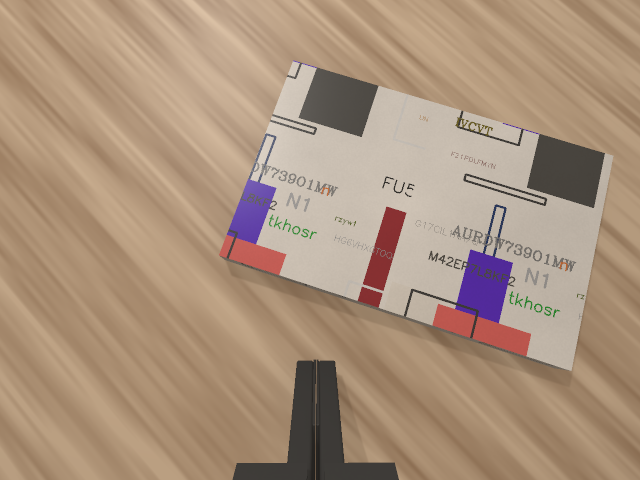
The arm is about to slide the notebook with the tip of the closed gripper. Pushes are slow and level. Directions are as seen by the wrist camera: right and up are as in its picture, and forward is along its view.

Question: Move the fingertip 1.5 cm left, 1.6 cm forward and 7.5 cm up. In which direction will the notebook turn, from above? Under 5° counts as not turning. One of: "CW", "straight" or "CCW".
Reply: CW
